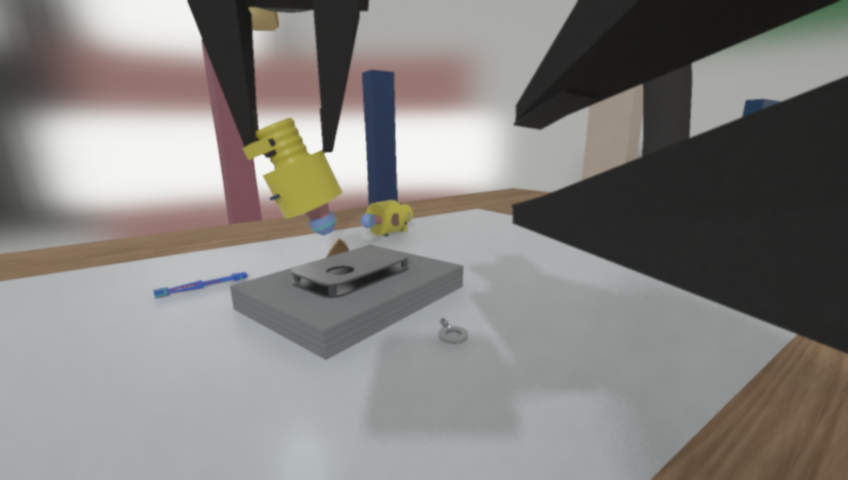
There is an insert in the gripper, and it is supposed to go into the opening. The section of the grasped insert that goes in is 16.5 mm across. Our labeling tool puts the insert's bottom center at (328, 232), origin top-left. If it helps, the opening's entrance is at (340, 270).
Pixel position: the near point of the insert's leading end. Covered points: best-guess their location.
(328, 233)

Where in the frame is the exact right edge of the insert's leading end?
(334, 229)

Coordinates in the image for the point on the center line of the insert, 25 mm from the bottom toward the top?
(310, 196)

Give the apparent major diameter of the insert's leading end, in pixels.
13 px

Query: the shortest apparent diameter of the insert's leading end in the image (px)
3 px

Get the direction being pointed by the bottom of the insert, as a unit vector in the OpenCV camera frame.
[0.37, 0.87, 0.32]

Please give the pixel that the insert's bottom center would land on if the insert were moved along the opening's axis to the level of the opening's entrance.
(331, 275)

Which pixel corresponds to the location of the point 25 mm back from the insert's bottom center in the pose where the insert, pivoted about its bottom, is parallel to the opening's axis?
(325, 193)

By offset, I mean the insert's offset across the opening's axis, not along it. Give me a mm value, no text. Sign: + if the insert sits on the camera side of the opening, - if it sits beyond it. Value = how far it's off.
10

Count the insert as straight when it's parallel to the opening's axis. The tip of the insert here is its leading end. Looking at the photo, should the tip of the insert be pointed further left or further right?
It should be pointed further left.

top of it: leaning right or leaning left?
left
